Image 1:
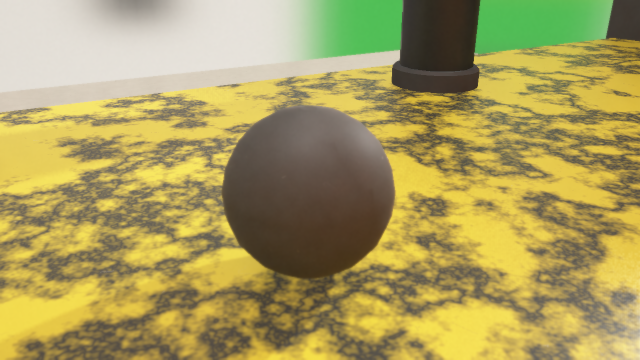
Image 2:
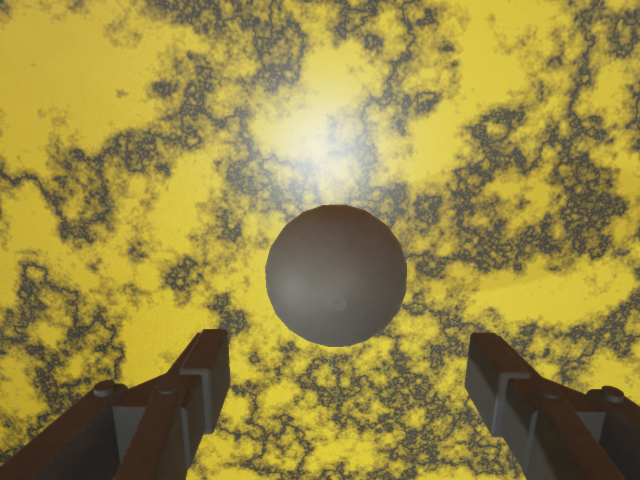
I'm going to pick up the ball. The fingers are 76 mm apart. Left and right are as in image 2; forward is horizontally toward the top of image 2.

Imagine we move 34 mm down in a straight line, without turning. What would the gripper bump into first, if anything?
Nothing
